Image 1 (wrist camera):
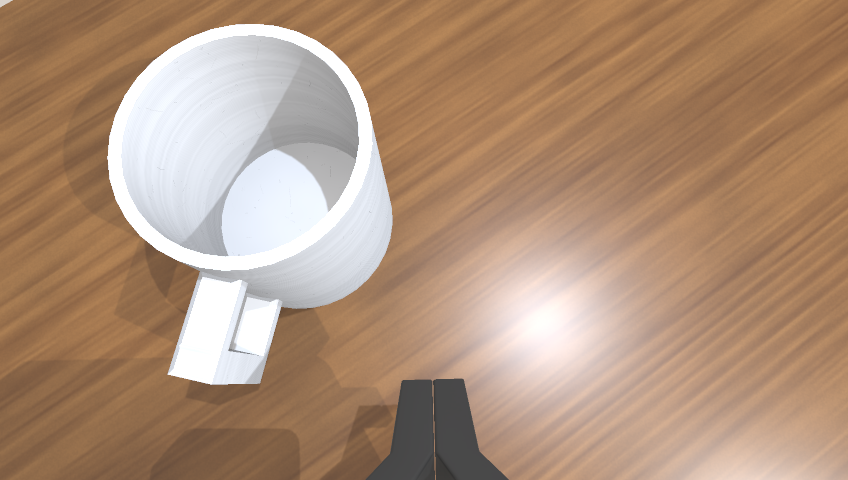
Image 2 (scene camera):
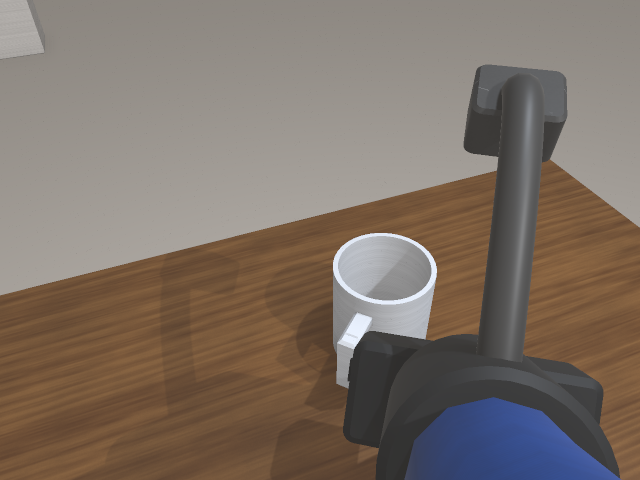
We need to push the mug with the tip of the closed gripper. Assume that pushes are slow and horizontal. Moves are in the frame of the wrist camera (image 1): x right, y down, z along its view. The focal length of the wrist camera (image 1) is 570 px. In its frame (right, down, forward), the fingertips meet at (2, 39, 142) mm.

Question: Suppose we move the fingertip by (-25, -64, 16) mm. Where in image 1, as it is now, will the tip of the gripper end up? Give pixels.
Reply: (341, 149)

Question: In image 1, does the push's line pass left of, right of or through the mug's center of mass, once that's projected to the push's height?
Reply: Right of it

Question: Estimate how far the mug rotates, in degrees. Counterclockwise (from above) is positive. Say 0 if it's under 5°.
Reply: 30
